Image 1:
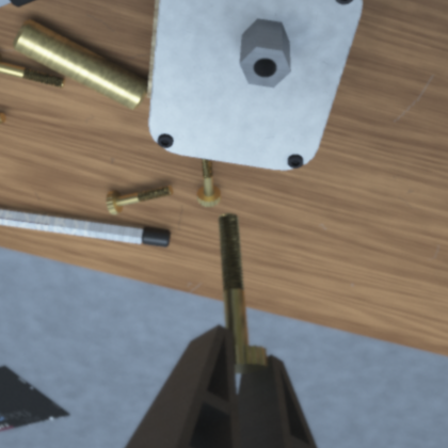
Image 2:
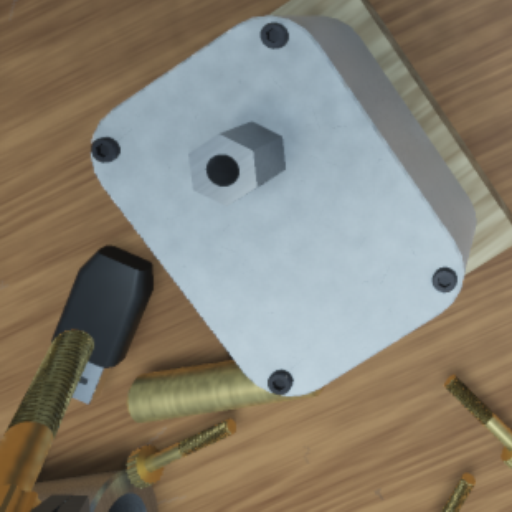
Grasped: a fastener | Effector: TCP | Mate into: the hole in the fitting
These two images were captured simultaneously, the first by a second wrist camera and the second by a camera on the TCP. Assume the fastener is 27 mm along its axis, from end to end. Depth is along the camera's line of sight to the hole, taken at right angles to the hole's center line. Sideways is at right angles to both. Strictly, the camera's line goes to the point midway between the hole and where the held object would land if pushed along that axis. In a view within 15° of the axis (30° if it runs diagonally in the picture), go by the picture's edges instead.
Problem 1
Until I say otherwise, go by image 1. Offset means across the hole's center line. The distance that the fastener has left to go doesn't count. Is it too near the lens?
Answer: No
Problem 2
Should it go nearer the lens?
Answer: Yes
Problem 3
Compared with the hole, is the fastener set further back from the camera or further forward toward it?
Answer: Further back
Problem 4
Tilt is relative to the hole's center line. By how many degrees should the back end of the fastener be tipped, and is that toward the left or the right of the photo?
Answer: 7.8°, toward the left.
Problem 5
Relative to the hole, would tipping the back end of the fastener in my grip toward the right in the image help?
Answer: No
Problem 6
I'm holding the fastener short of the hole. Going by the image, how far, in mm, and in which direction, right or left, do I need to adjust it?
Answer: 6.2 mm, right
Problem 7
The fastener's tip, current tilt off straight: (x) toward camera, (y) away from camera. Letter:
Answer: x
